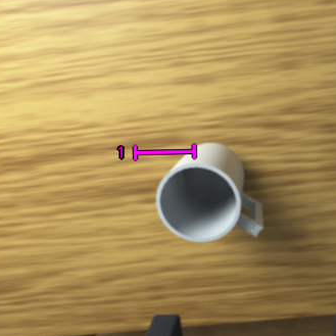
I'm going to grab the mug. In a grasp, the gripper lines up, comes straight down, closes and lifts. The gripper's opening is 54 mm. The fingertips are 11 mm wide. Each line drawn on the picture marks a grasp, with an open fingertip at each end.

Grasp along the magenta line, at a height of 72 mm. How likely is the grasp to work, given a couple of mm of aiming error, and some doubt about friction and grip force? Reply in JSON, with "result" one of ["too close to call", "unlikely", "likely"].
{"result": "unlikely"}
